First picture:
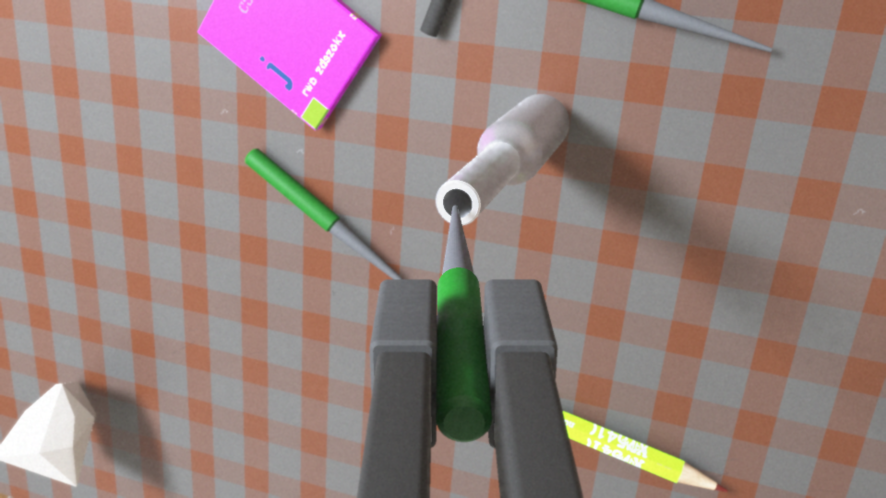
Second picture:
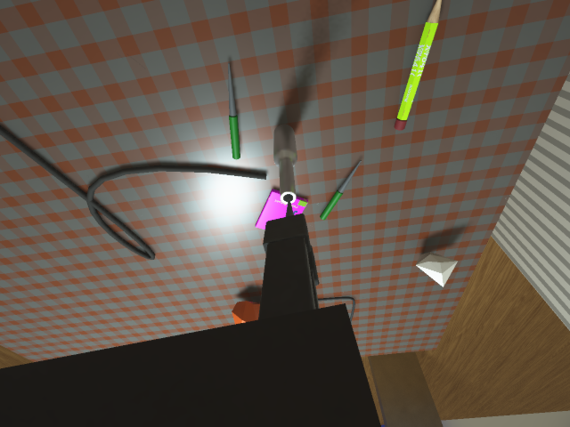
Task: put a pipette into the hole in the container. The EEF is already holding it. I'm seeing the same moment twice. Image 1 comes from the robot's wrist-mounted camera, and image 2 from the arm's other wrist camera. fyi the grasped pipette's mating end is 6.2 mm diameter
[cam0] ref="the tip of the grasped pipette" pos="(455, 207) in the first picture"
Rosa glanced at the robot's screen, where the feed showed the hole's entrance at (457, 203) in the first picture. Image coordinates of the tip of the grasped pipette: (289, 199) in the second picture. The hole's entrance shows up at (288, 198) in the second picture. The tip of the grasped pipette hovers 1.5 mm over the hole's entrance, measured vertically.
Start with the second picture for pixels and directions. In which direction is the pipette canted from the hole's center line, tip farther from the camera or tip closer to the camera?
farther
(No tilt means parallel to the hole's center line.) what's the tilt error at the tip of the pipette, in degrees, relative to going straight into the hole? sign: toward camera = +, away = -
-18°
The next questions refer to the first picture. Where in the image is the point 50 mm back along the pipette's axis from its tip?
(459, 314)
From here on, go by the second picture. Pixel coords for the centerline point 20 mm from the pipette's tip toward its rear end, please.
(289, 211)
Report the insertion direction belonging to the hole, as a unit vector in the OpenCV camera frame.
[-0.03, -0.66, 0.75]
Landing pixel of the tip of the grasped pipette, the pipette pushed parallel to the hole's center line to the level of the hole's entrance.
(289, 197)
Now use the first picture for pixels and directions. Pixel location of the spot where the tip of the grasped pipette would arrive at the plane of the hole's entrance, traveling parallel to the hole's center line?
(457, 206)
